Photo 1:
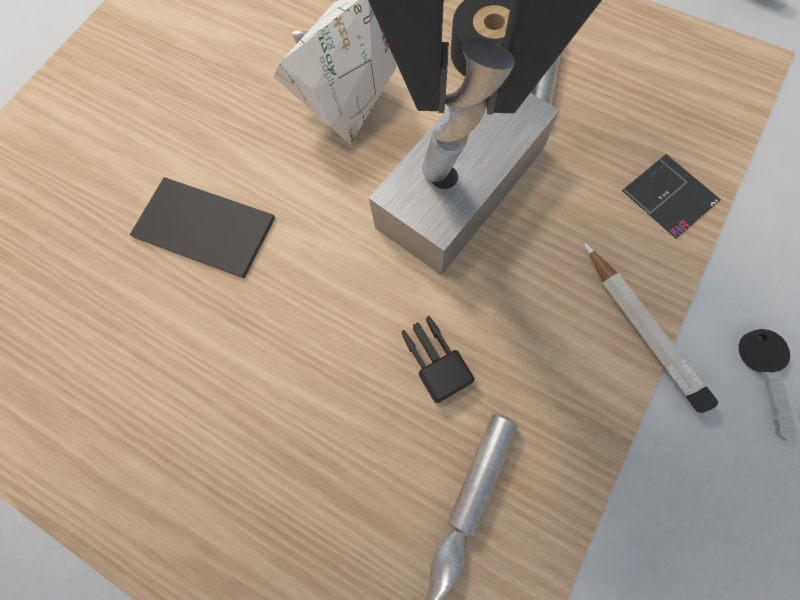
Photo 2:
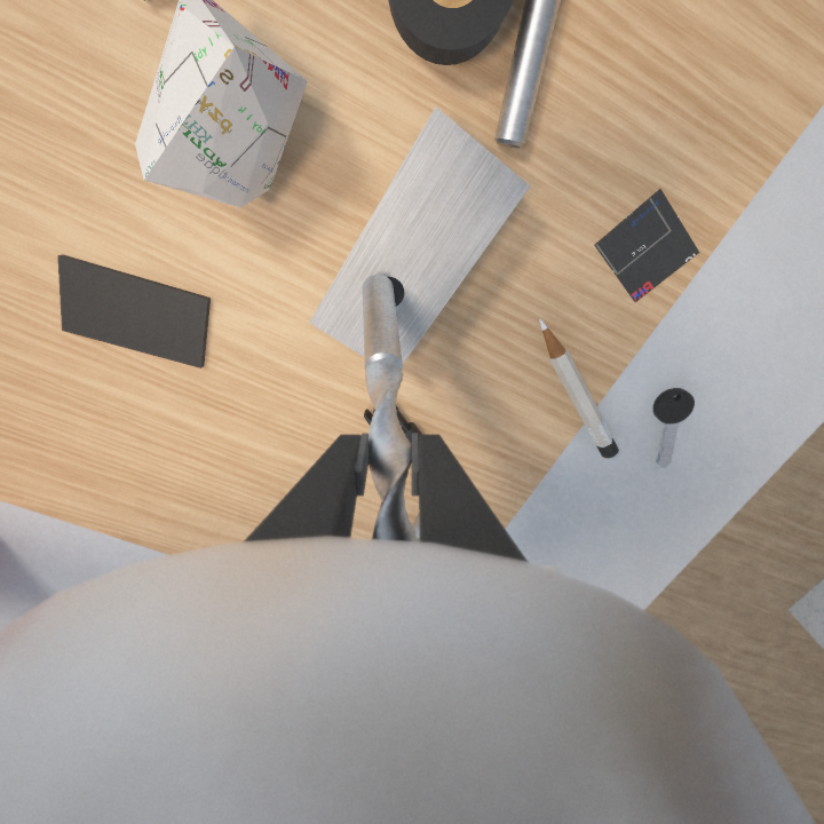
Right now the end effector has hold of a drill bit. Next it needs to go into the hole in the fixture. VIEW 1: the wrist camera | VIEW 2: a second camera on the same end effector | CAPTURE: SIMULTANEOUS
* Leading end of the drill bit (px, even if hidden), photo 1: [435, 168]
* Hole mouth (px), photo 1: [444, 176]
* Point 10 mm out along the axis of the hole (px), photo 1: [445, 164]
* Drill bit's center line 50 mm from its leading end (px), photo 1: [450, 136]
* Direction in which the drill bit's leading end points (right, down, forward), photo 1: [-0.03, -0.06, 1.00]
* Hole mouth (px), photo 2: [389, 292]
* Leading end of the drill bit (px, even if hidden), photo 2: [377, 286]
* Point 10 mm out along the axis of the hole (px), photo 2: [387, 297]
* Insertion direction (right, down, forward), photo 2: [0.00, -0.45, 0.89]
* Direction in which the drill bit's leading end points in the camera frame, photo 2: [-0.09, -0.73, 0.68]
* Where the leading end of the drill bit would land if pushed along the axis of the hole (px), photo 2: [378, 285]
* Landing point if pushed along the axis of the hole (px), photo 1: [435, 171]
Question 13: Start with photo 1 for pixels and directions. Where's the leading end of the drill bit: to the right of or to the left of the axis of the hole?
Left
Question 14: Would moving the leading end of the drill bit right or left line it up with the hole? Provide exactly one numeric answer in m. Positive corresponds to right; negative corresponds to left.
0.0044
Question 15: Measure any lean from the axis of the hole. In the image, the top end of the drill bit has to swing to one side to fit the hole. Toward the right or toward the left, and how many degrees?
Toward the left, 6°
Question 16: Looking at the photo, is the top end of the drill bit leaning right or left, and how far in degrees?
Right, 6°
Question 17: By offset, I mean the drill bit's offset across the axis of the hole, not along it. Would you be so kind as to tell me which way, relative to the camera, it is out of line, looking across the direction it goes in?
Away from the camera
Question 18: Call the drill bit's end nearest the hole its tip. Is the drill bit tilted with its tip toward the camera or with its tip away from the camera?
It's tilted 20° with its tip away from the camera.
